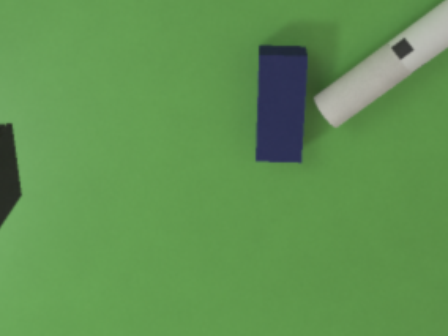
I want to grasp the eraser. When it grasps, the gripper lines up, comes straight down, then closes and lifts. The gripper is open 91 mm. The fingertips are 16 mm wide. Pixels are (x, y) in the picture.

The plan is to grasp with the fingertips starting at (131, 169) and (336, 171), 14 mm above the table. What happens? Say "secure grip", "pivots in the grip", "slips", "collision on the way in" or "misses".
misses
